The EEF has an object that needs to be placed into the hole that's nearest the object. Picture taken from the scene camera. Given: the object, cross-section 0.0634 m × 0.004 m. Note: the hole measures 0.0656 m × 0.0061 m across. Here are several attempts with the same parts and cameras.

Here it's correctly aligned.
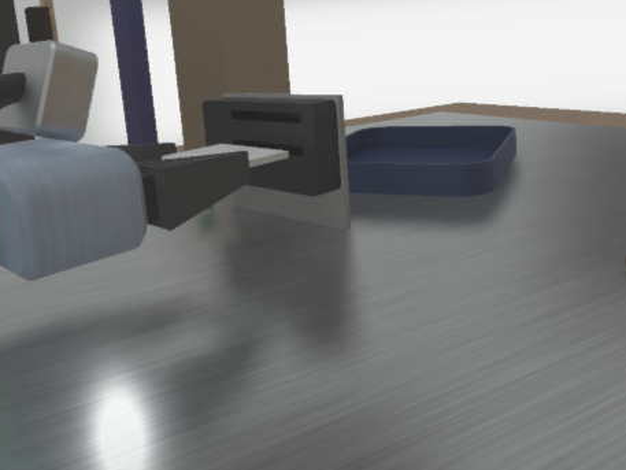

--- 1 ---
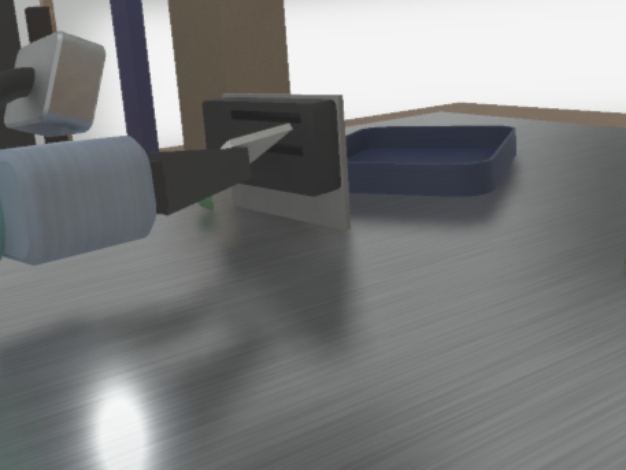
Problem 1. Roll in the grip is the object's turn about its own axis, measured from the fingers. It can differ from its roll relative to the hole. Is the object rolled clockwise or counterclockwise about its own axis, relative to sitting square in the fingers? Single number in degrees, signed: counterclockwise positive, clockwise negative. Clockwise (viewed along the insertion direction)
24
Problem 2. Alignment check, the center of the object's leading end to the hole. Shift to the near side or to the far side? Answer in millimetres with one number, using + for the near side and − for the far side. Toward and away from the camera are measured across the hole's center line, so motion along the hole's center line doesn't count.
-5.7

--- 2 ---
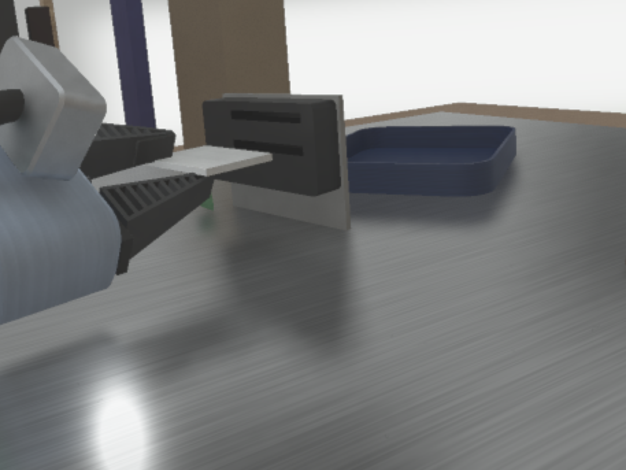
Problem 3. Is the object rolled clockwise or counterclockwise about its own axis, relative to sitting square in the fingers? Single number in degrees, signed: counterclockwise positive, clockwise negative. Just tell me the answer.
29
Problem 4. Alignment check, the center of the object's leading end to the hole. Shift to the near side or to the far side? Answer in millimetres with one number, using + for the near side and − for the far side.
-0.3

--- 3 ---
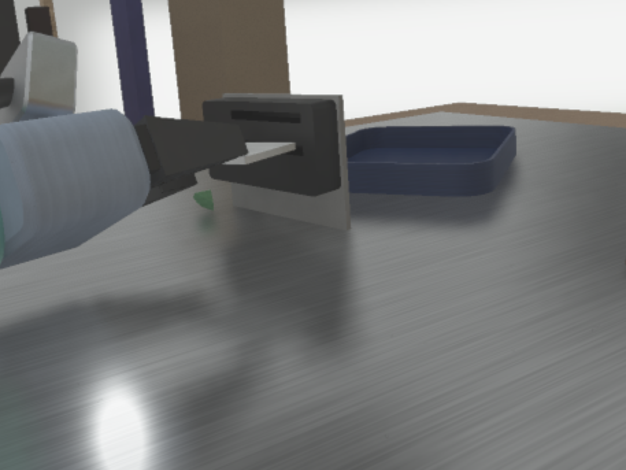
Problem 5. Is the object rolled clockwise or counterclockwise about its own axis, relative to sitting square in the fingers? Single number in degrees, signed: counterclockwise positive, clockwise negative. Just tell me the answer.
-22
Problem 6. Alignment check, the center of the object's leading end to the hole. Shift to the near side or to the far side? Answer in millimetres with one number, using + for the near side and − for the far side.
-0.6

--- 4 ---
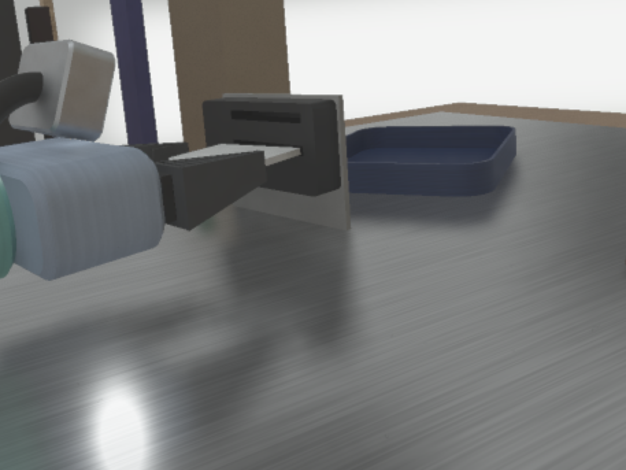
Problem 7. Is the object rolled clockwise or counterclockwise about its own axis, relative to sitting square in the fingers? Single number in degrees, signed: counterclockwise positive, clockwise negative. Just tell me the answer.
0
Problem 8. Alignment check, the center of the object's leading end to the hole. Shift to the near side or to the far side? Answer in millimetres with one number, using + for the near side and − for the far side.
0.1

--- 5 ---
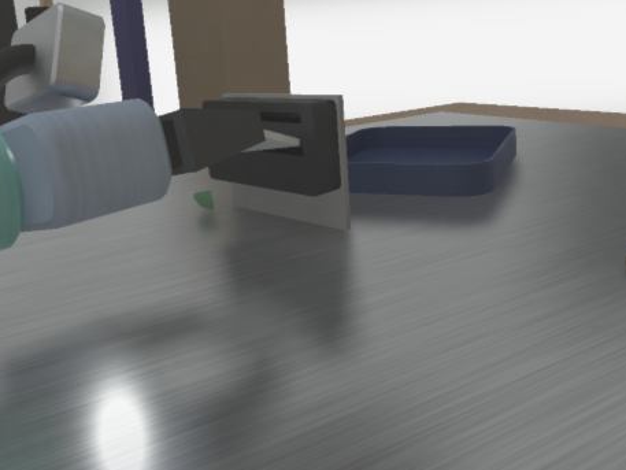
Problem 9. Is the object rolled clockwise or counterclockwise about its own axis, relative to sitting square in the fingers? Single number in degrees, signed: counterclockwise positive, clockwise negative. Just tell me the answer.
-4
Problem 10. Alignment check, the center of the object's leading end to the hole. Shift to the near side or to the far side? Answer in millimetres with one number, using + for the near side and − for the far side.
-3.9
